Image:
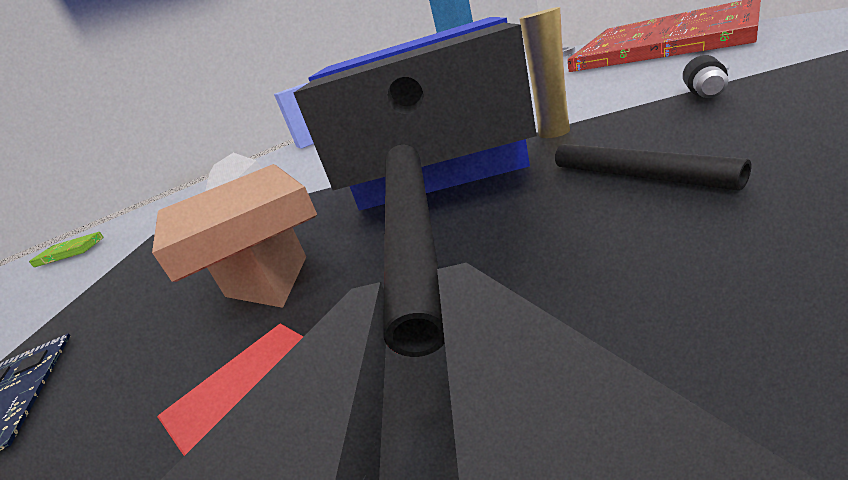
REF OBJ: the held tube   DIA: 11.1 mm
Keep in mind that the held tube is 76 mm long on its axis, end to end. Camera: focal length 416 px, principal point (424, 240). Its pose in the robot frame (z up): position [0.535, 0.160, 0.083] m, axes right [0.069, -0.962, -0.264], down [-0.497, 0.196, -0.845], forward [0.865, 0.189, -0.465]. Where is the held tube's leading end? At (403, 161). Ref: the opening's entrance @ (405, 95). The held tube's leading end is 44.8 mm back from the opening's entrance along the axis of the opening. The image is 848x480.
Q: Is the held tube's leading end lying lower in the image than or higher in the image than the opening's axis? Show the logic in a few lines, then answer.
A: Tip at (403, 161), opening at (405, 95)
Gap along the axis ≈ 44.8 mm
Pushed straight in, it lands at (406, 127)
Its miss has a component of 31.7 px toward the bottom of the picture
Scale that way ≈ 2.52 px/mm
Offset = 31.7 / 2.52 = 12.6 mm
So: lower
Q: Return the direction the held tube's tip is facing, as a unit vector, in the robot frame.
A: [0.99, 0.12, 0.09]
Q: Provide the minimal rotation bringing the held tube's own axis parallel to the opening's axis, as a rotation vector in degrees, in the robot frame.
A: [0, 5, -2]
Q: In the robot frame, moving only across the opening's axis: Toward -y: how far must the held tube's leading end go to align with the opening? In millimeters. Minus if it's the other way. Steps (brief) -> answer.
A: Move to the right ≈ -0.1 mm, along [0.08, -0.96, -0.26]
Move toward the bottom of the picture ≈ -12.6 mm, along [-0.02, 0.26, -0.96]
y: -0.1 × -0.96 + -12.6 × 0.26 = -3.2 mm
So: 3.2
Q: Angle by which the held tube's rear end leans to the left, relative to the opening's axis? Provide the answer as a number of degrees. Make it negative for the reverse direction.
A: -3
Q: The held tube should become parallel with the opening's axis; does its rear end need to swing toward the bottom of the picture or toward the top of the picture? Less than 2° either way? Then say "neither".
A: up
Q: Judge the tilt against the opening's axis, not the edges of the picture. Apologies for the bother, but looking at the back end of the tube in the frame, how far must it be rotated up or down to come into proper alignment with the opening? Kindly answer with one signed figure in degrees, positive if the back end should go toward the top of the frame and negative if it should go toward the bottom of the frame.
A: +4°
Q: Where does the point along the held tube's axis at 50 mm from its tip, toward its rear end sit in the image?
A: (409, 249)
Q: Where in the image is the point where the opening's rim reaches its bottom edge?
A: (405, 113)
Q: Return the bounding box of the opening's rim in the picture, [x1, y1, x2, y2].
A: [387, 76, 423, 113]
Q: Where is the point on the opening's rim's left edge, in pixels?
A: (387, 95)
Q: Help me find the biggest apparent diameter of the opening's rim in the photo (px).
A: 37 px
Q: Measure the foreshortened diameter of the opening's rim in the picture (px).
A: 35 px
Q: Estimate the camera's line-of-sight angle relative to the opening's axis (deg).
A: 10°
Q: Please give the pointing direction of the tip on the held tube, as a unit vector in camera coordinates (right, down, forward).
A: [-0.07, -0.54, 0.84]
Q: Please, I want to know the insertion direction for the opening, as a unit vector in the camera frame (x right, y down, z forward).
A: [-0.01, -0.48, 0.88]
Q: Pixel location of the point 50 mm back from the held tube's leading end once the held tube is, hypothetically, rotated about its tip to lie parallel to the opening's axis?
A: (395, 234)
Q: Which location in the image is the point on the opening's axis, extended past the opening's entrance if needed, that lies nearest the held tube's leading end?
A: (401, 121)
